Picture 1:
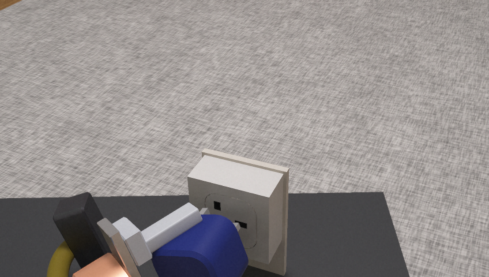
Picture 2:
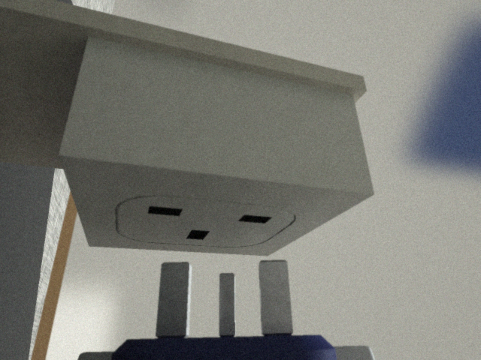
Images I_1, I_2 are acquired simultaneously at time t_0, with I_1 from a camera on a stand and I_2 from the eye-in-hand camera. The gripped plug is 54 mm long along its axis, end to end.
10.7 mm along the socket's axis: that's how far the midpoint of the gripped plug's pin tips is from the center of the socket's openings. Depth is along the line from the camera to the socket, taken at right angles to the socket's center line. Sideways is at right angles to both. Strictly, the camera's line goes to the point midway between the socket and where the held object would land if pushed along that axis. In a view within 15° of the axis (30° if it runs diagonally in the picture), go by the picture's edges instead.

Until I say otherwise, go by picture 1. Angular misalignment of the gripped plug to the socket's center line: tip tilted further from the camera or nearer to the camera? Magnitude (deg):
0 degrees
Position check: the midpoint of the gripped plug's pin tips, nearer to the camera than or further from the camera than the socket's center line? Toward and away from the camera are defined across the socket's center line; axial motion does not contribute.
nearer
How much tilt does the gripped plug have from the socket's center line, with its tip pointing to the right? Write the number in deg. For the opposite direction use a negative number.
0
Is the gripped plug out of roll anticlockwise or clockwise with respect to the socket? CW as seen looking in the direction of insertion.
anticlockwise
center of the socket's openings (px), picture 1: [230, 221]
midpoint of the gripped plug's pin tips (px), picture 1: [224, 224]
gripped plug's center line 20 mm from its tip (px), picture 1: [211, 244]
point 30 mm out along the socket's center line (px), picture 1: [211, 251]
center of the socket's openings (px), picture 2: [203, 227]
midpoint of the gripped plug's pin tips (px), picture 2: [226, 270]
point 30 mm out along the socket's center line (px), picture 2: [199, 356]
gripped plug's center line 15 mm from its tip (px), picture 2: [226, 334]
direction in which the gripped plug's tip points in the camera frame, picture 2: [-0.02, -0.90, 0.43]
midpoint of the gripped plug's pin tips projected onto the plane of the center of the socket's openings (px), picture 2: [226, 229]
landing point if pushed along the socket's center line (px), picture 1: [231, 214]
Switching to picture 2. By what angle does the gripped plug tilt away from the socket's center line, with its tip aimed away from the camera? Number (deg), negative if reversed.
0
